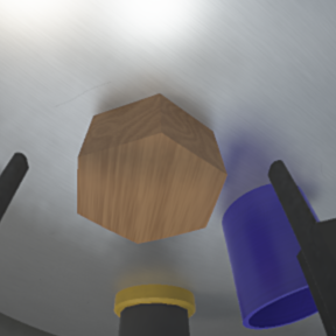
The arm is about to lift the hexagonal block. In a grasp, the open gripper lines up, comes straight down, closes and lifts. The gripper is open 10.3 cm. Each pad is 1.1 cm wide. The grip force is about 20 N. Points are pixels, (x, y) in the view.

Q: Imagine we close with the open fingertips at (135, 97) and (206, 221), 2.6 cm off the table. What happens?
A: It's held firmly, and lifts cleanly.
